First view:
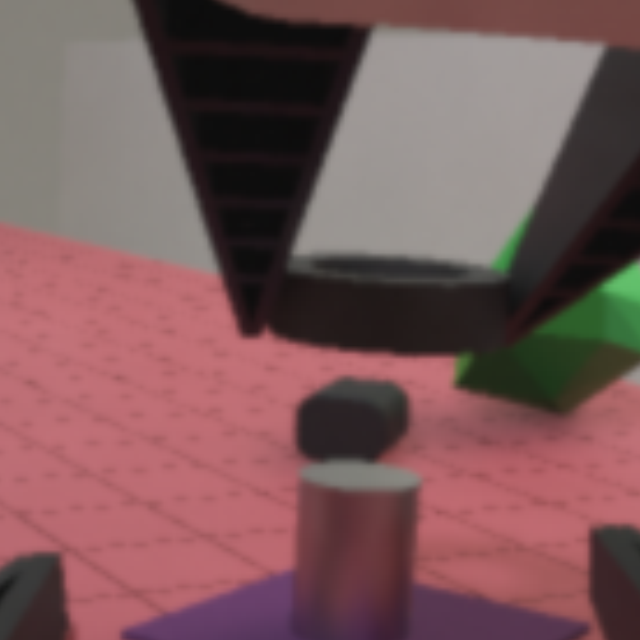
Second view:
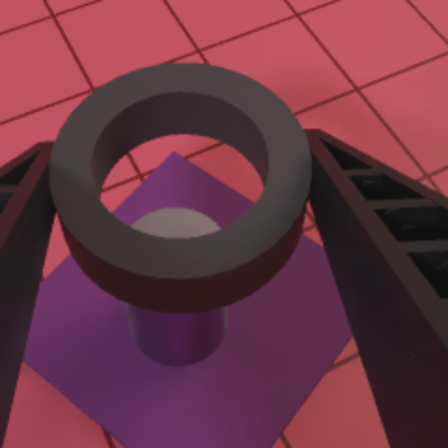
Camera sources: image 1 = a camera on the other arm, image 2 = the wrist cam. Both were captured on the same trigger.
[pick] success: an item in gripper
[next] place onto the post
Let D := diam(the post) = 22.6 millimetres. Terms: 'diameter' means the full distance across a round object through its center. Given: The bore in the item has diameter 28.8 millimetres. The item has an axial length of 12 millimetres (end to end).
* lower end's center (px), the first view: (385, 336)
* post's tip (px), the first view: (360, 475)
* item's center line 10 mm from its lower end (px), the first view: (389, 280)
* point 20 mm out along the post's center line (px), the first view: (367, 367)
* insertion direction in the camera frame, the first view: [-0.06, 0.96, 0.26]
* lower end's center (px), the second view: (182, 201)
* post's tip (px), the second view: (174, 254)
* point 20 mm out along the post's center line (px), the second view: (170, 200)
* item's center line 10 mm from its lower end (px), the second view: (180, 168)
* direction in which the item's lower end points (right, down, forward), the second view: [0.03, 0.60, 0.80]
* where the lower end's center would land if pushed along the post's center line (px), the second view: (185, 274)
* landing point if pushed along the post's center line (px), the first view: (376, 481)

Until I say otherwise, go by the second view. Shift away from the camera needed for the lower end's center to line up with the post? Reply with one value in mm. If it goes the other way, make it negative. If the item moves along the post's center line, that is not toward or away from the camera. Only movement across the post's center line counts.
4.6

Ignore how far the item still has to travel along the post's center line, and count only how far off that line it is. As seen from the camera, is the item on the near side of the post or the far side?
near

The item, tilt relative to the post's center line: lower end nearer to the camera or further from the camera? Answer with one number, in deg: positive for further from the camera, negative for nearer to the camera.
1
